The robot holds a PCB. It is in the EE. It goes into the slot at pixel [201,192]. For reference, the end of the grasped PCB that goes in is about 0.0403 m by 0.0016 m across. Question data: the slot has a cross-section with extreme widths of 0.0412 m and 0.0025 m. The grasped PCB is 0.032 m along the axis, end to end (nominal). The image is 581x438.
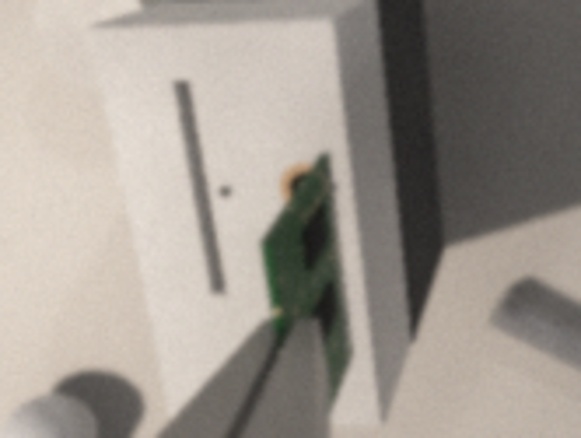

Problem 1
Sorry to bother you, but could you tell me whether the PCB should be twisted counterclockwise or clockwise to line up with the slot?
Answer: Counterclockwise
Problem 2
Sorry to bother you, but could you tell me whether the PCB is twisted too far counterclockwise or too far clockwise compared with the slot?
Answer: Clockwise
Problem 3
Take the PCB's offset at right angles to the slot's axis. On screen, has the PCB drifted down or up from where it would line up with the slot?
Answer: Down
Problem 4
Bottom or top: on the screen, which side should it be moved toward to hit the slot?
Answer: top
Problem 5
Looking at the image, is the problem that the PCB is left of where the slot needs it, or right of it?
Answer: It's right of it.
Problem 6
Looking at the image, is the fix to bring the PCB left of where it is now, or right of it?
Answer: The fix is to bring it left.
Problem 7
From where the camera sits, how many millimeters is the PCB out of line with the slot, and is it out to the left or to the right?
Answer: 26.6 mm, to the right
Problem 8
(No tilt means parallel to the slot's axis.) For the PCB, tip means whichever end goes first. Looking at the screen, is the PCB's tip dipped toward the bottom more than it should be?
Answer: No
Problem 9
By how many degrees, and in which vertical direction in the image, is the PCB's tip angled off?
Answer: 5° up
